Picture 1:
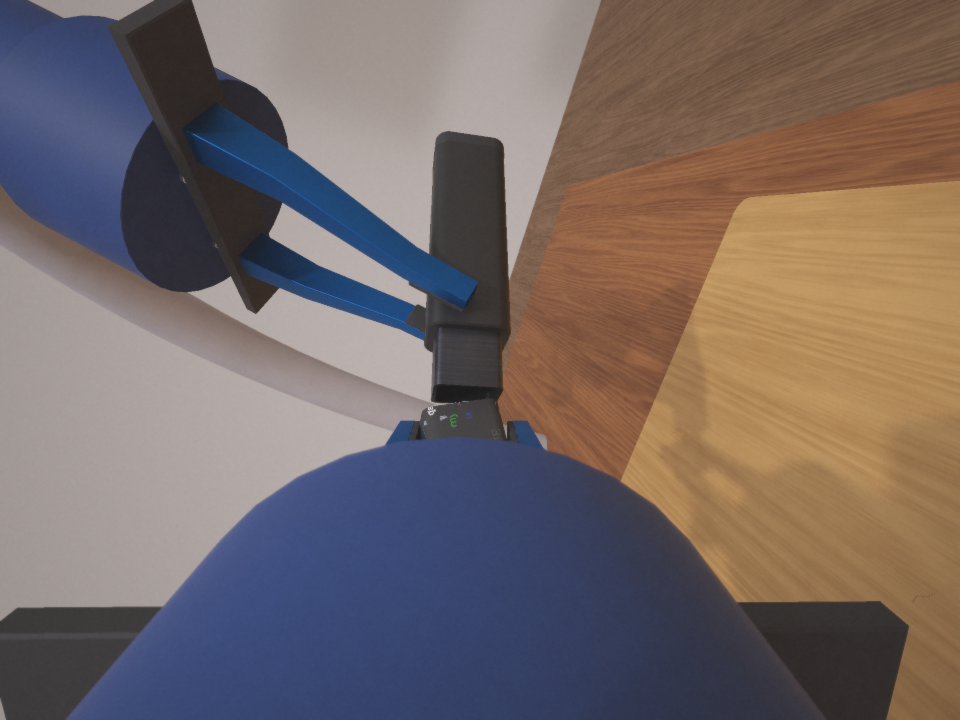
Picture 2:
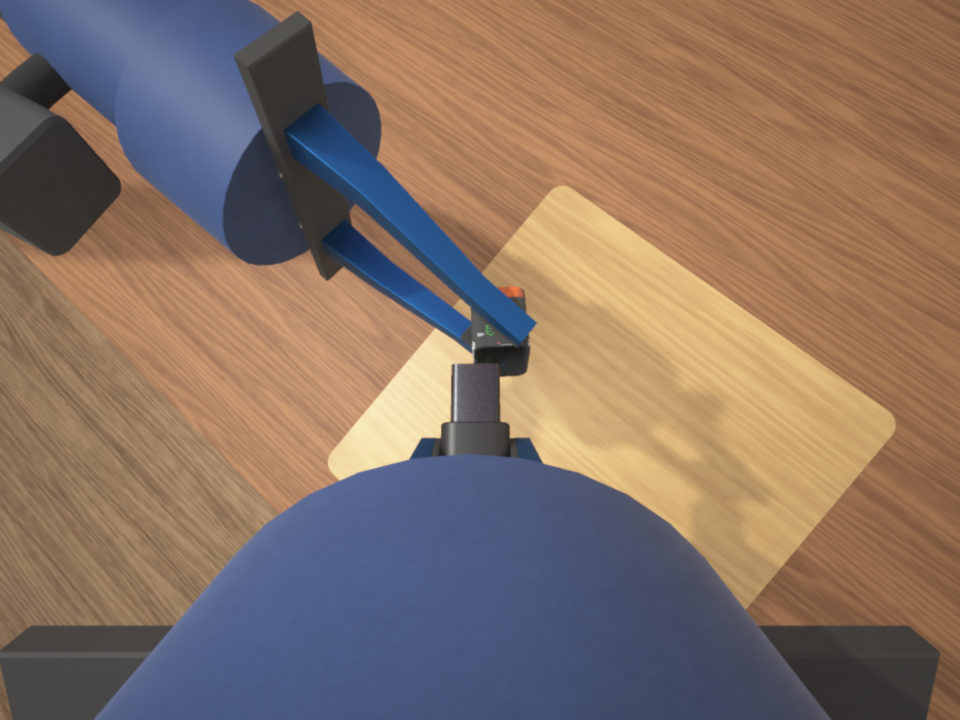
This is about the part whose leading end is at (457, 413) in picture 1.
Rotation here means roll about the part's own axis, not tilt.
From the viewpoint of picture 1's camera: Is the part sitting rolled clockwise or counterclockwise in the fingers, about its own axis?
clockwise

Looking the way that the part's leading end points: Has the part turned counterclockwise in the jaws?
no

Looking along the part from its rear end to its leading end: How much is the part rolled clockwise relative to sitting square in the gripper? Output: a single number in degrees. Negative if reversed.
10
